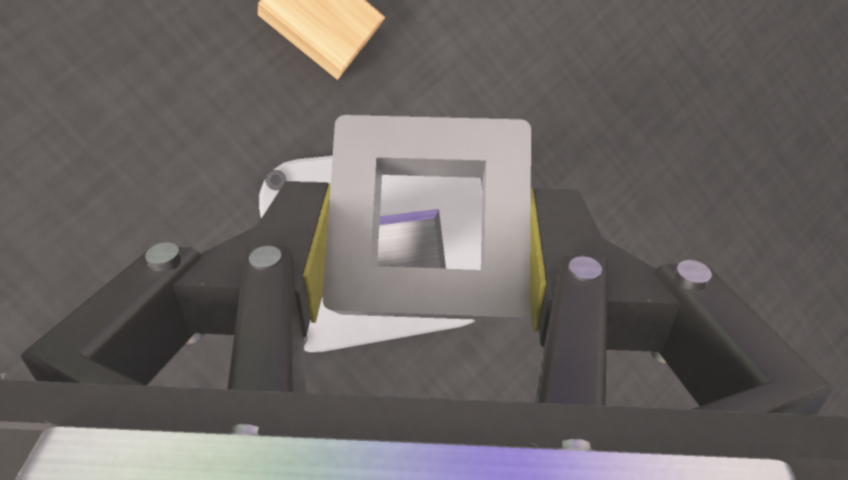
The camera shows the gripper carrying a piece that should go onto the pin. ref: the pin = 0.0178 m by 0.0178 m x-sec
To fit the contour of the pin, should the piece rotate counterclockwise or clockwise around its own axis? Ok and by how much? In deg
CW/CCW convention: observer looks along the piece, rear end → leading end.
counterclockwise, 11°
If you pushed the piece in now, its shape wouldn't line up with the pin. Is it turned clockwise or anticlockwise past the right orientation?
It's turned clockwise past it.
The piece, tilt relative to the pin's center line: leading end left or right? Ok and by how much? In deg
right, 17°
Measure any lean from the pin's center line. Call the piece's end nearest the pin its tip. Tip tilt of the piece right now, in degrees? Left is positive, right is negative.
-17°
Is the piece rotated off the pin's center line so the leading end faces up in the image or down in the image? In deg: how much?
down, 12°
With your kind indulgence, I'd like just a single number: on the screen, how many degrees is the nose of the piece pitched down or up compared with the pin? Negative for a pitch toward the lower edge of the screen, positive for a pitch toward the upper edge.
-12°
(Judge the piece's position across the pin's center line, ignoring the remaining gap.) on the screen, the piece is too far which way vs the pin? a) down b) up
b
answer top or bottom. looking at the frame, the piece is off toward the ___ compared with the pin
top
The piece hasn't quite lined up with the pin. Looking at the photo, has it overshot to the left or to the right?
It has overshot to the right.
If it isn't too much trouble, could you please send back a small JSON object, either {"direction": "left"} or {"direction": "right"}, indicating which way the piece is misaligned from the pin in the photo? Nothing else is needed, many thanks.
{"direction": "right"}
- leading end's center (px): [430, 225]
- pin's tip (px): [405, 257]
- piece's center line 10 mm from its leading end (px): [429, 213]
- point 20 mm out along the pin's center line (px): [432, 263]
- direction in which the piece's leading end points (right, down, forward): [0.03, 0.20, 0.98]
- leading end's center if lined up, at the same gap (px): [421, 261]
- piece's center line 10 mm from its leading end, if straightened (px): [446, 225]
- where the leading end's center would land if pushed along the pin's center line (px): [413, 225]
